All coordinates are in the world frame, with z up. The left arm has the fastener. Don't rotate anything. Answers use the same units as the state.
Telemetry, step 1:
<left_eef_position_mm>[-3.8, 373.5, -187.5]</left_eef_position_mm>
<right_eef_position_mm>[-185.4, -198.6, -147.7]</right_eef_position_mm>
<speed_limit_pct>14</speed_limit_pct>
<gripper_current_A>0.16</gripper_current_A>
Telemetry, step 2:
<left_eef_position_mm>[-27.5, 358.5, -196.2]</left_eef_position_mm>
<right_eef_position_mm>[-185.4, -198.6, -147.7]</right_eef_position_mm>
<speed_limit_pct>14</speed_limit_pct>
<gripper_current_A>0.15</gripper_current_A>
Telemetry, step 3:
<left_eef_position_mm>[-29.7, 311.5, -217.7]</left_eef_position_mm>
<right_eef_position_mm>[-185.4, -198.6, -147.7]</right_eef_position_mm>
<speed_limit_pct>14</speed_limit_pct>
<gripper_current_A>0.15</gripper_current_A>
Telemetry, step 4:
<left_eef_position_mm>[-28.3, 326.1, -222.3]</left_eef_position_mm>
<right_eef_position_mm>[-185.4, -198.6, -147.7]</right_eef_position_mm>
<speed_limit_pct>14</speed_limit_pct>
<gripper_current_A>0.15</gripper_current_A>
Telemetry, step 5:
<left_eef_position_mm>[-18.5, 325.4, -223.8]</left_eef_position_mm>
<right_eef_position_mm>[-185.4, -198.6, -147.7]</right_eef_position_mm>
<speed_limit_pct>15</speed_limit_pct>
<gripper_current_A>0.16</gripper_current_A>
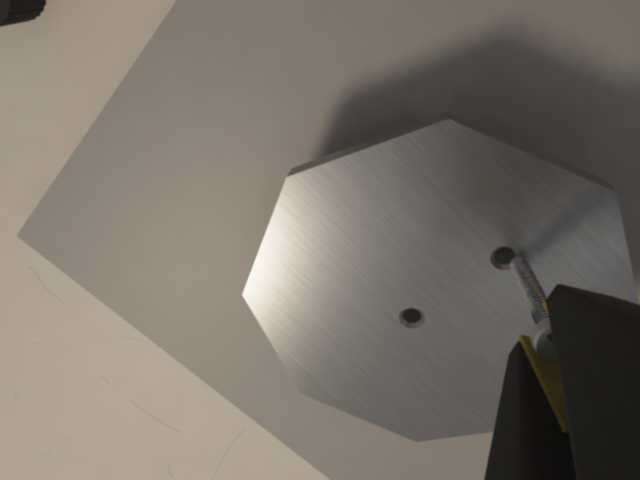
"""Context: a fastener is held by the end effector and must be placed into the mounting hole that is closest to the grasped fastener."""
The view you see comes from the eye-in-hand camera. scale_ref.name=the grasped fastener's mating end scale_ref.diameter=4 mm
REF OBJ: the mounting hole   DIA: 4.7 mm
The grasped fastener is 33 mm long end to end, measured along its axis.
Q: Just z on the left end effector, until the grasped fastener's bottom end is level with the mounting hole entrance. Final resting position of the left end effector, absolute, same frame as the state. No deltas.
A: [-18.5, 325.4, -224.2]
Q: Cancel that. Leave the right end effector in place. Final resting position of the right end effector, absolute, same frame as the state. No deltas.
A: [-185.4, -198.6, -147.7]
